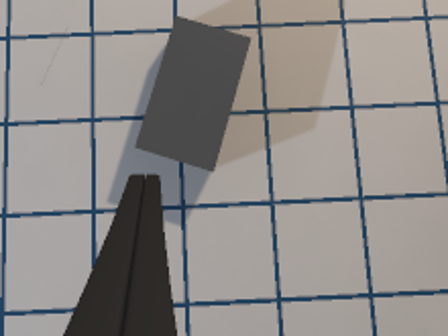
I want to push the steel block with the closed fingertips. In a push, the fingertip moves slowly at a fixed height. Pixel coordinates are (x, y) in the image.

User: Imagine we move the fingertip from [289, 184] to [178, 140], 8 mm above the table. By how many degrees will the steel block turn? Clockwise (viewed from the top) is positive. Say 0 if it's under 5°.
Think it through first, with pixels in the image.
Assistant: In the image, it goes mostly left.
The center of mass is at [194, 93].
The push's line passes below the center of mass.
Pushing left, below the center of mass, turns it clockwise.
Answer: 28
